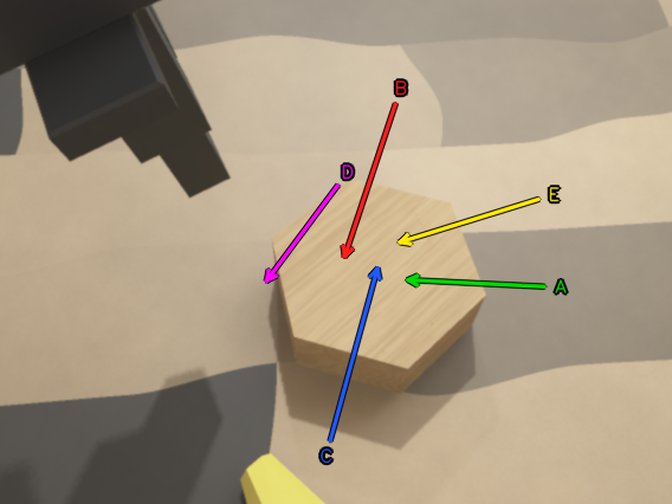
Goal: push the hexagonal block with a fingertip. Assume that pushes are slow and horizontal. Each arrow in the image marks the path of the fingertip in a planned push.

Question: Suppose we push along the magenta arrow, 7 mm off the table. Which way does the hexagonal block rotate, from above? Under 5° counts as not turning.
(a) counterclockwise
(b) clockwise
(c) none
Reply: a

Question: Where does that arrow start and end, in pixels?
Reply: From (337, 185) to (266, 280)
